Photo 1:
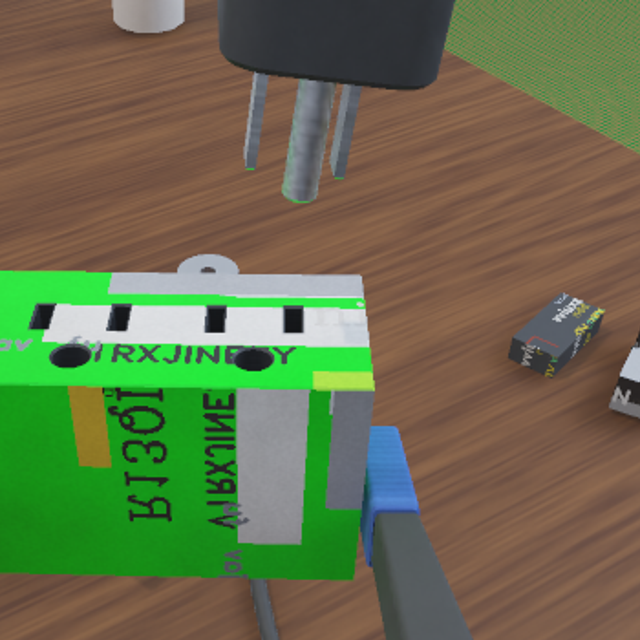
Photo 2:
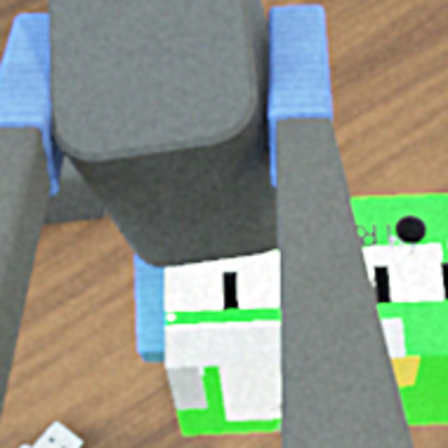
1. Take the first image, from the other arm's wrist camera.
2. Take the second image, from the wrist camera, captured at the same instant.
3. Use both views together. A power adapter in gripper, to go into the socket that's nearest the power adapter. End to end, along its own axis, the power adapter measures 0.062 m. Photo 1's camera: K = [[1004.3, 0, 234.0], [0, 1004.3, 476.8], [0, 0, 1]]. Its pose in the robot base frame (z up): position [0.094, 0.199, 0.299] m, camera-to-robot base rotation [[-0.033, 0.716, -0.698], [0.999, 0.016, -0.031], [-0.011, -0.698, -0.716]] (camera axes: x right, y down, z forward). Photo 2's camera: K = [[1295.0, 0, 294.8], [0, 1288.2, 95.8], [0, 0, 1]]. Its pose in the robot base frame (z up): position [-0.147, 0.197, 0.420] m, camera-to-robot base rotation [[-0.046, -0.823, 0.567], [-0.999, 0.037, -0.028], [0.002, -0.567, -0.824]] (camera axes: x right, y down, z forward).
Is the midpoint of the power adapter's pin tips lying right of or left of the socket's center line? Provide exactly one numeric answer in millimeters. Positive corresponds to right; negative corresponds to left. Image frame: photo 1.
5.6

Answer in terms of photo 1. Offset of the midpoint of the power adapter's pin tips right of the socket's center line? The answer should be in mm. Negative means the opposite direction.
5.6

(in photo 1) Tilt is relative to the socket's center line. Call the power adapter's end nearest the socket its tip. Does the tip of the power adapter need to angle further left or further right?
Further right

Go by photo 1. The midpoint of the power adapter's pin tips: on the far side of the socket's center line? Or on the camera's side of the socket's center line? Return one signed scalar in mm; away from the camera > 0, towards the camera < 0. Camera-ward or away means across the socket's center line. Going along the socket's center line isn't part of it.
-0.9

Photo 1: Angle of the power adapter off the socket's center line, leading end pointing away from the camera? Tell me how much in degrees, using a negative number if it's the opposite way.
-5
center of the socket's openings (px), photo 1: (254, 336)
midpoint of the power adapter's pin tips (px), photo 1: (295, 181)
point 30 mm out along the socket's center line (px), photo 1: (255, 157)
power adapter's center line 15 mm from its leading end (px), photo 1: (313, 70)
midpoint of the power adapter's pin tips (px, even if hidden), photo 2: (227, 196)
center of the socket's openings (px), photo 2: (263, 263)
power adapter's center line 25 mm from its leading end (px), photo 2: (200, 137)
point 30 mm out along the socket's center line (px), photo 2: (259, 192)
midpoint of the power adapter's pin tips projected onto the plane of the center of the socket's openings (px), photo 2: (233, 260)
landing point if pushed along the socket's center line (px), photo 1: (289, 340)
